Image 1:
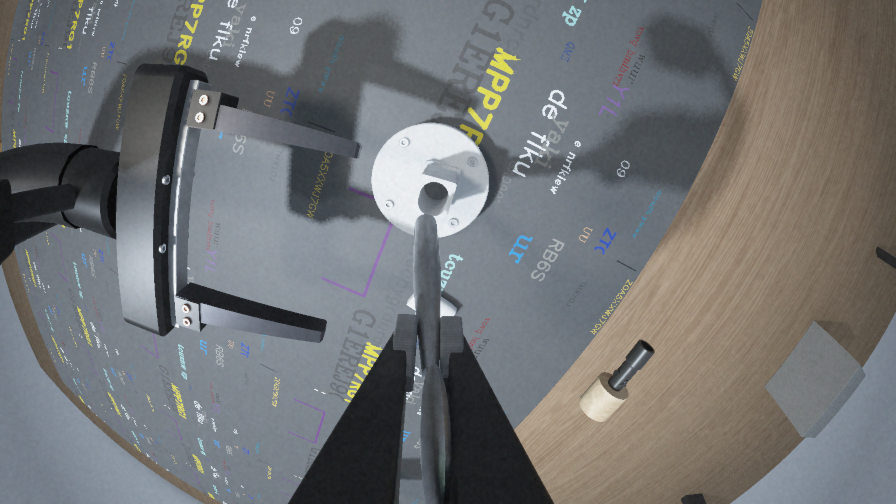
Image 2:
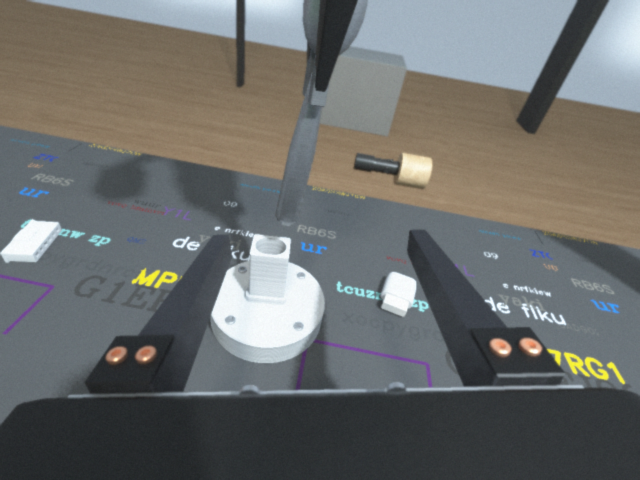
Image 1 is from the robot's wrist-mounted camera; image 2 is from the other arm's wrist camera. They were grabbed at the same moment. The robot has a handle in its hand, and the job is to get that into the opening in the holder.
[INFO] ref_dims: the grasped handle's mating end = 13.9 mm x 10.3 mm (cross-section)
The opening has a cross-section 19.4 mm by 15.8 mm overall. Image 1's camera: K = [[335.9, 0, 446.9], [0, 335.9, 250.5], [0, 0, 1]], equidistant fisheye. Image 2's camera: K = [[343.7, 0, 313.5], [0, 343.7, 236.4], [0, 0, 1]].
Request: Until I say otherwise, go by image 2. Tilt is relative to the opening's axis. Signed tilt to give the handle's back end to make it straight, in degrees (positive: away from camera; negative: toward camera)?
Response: -8°
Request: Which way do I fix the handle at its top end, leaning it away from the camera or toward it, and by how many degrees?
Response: Toward the camera, 8°
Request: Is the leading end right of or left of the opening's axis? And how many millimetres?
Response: 7.4 mm right
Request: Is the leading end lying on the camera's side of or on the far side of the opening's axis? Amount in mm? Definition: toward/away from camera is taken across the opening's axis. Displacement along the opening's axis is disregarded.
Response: 0.6 mm to the camera's side
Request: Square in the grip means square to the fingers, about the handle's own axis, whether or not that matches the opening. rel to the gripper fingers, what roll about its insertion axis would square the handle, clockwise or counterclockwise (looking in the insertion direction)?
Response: counterclockwise
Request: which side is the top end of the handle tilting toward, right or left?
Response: right
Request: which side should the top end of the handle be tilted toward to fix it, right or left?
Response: left
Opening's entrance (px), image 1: x=433, y=199
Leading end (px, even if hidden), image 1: x=425, y=223
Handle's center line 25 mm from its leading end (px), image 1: x=426, y=249
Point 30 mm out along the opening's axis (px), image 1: x=427, y=216
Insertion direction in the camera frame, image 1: [0.04, -0.40, 0.92]
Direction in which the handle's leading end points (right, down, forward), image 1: [-0.07, -0.52, 0.85]
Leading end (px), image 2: x=285, y=223
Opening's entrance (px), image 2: x=271, y=246
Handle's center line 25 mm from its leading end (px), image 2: x=294, y=184
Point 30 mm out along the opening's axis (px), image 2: x=274, y=206
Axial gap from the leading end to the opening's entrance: 19.3 mm
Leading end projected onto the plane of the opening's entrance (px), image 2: x=282, y=247
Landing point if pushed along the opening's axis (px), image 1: x=428, y=211
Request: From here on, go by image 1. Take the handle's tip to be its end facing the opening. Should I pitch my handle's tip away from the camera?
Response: Yes.
